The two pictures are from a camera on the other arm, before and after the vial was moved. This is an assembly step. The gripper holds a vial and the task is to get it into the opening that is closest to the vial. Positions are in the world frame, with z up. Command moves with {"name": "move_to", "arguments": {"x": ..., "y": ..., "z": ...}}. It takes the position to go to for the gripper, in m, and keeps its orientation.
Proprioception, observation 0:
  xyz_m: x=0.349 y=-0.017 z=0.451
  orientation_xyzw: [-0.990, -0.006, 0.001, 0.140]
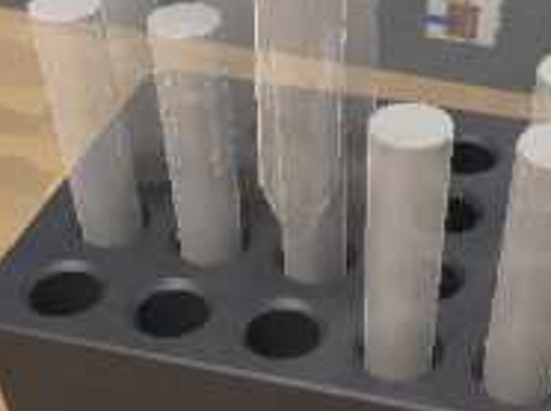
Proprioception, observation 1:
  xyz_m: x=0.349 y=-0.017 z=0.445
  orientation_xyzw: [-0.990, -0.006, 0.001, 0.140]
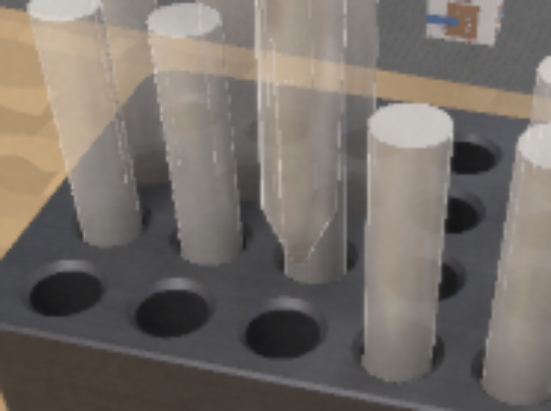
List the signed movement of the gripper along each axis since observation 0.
x=0.000 y=0.000 z=-0.006

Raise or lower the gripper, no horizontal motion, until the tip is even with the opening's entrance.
{"name": "move_to", "arguments": {"x": 0.349, "y": -0.017, "z": 0.423}}

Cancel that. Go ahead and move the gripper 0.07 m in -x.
{"name": "move_to", "arguments": {"x": 0.279, "y": -0.017, "z": 0.445}}

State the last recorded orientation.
[-0.990, -0.006, 0.001, 0.140]
